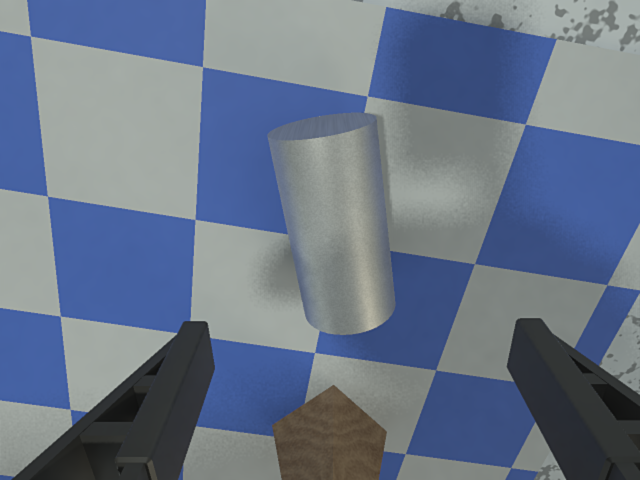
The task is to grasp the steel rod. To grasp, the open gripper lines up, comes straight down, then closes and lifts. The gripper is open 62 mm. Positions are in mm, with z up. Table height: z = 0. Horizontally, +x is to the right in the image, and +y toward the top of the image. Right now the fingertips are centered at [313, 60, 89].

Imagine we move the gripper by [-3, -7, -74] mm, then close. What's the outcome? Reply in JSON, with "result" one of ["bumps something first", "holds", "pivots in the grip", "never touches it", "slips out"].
{"result": "holds"}

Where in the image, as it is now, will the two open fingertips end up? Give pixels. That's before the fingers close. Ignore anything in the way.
[255, 230] and [424, 228]

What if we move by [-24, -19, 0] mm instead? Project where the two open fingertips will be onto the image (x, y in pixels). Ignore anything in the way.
[115, 408] and [386, 407]

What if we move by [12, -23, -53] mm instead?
[291, 298] and [473, 297]

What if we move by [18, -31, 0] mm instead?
[302, 450] and [563, 450]

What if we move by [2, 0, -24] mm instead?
[240, 286] and [481, 283]

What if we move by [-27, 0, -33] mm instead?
[142, 267] and [365, 265]

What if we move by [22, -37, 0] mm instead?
[319, 467] and [574, 467]

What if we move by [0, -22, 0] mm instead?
[222, 421] and [492, 420]
